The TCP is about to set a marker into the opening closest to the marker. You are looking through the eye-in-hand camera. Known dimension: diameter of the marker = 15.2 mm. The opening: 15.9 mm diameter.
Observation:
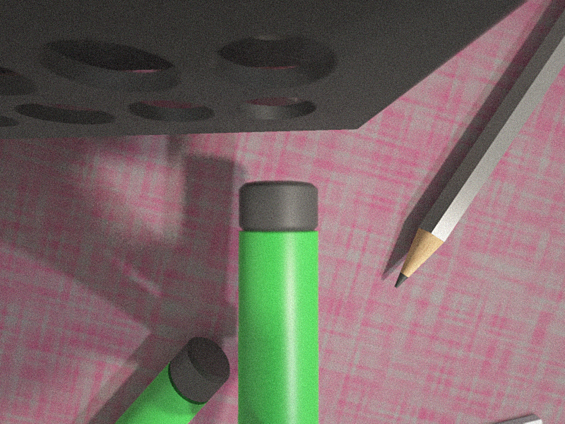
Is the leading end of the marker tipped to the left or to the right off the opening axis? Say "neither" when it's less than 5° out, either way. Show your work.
Leading end at (278, 184)
30 mm back along its center line: (278, 341)
If it were straight, that would be at (283, 335)
The difference has a component of 5.0 px to the left
At about 5.12 px/mm, that's 5.0 / 5.12 = 1.0 mm
Its back end leans asin(1.0 / 30) = 2° that way, so its leading end points to the right
Final answer: neither
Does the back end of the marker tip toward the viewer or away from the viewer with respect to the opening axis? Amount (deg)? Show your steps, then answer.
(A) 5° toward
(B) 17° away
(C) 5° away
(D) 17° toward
Leading end at (278, 184)
30 mm back along its center line: (278, 341)
If it were straight, that would be at (283, 335)
The difference has a component of 7.4 px toward the viewer
At about 2.6 px/mm, that's 7.4 / 2.6 = 2.8 mm
Its back end leans asin(2.8 / 30) = 5° that way, so its leading end points away from the viewer
Final answer: A
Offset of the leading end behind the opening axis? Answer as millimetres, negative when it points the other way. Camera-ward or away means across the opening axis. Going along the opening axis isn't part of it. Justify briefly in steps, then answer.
Leading end at (278, 184), opening at (275, 109)
Gap along the axis ≈ 14.5 mm
Pushed straight in, it lands at (276, 107)
Its miss has a component of 2.5 px toward the viewer
Scale that way ≈ 1.43 px/mm
Offset = 2.5 / 1.43 = 1.7 mm
Final answer: -1.7
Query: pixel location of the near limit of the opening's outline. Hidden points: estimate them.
(275, 97)
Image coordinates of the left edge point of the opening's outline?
(235, 110)
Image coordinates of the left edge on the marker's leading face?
(244, 184)
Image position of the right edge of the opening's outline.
(316, 108)
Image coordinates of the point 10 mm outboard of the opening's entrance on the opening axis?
(277, 161)
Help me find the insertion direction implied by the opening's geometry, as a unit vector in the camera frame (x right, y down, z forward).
[-0.03, -1.00, -0.08]
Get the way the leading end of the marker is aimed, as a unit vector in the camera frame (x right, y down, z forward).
[0.00, -1.00, 0.02]
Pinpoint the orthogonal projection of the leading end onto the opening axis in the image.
(278, 184)
